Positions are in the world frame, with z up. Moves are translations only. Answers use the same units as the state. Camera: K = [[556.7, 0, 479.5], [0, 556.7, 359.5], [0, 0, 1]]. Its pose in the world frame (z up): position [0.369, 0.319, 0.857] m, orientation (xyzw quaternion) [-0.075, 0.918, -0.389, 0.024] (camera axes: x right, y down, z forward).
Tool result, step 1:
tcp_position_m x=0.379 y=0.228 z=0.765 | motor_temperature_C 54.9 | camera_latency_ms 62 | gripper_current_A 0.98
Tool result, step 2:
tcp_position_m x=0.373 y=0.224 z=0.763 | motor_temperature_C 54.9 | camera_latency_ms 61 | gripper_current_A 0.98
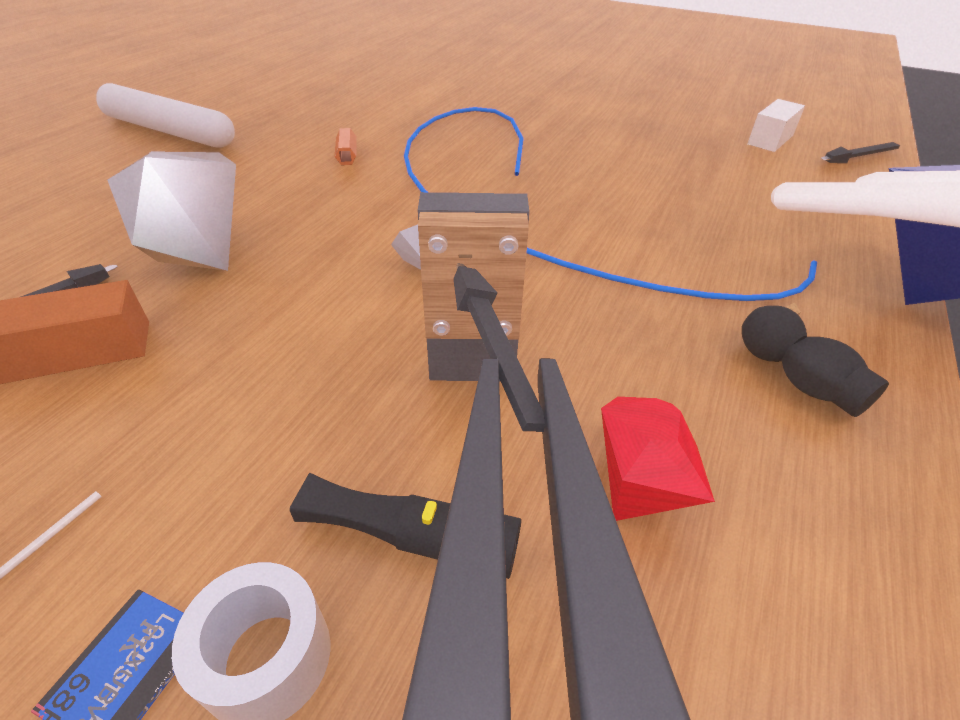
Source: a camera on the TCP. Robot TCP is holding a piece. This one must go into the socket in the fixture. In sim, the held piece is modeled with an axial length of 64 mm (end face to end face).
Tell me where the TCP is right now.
x=0.373 y=0.224 z=0.763
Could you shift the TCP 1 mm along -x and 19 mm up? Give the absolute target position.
x=0.372 y=0.224 z=0.782
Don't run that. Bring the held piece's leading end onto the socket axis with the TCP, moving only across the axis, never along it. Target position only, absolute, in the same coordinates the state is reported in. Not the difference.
x=0.371 y=0.224 z=0.764
